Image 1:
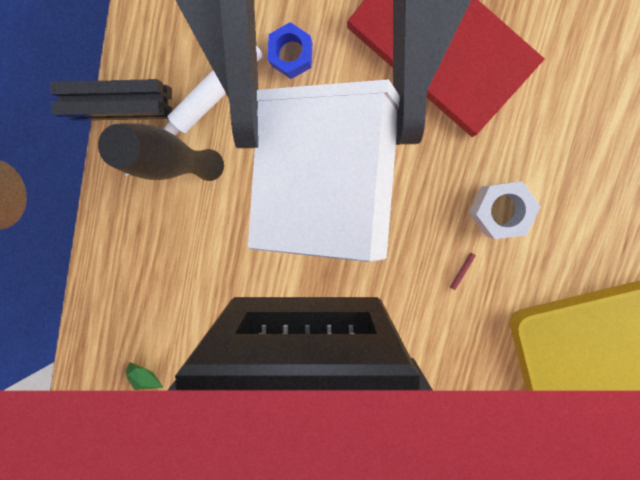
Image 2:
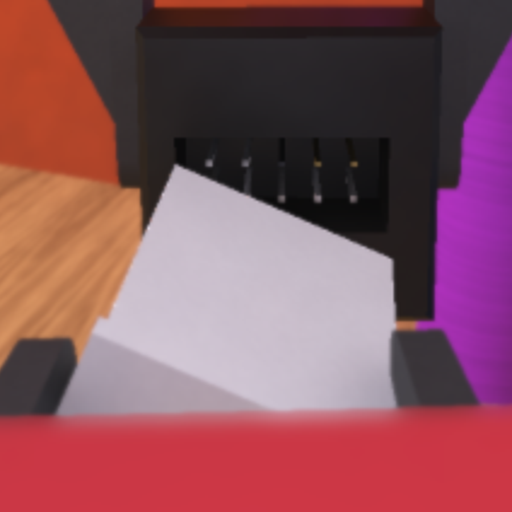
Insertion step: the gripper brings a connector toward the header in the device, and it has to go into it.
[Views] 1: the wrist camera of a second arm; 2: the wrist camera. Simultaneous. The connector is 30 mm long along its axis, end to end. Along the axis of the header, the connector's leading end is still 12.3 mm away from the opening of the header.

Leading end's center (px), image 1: (317, 254)
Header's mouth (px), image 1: (307, 322)
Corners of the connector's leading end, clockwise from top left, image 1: (247, 249), (276, 248), (386, 259), (369, 262)
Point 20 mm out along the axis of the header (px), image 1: (306, 215)
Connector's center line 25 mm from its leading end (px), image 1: (327, 121)
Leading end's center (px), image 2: (263, 253)
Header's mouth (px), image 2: (281, 185)
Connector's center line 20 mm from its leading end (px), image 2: (240, 375)
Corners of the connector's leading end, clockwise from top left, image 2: (176, 163), (391, 257), (346, 339), (138, 249)
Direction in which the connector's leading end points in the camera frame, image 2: [0.10, -0.29, 0.95]
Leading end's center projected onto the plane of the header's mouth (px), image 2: (265, 210)
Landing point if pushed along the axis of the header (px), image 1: (317, 316)
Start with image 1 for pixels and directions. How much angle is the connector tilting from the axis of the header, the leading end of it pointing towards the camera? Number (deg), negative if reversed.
7
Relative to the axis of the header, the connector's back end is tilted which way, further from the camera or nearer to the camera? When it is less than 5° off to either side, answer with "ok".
Further
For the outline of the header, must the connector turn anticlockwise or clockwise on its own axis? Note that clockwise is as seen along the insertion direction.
Anticlockwise
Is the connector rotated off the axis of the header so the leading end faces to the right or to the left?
Left
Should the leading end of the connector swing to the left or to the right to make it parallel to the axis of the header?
Right
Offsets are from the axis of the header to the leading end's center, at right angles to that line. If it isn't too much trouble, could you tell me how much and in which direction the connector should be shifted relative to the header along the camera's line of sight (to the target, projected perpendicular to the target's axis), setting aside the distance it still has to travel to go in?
2.9 mm toward the camera
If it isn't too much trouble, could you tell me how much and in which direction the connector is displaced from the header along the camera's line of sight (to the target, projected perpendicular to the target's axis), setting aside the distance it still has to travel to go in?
2.9 mm away from the camera
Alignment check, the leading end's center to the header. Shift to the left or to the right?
Left
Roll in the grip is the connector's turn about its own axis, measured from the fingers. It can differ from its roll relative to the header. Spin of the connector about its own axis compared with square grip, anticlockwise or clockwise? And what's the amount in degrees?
Clockwise, 25°
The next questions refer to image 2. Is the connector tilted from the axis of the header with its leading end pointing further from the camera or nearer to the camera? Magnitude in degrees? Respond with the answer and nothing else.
Nearer, 7°
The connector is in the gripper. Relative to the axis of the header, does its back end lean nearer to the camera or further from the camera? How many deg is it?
Further, 7°
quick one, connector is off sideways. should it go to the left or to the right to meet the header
to the right
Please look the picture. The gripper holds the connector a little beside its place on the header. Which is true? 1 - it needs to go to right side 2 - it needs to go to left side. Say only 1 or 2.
1
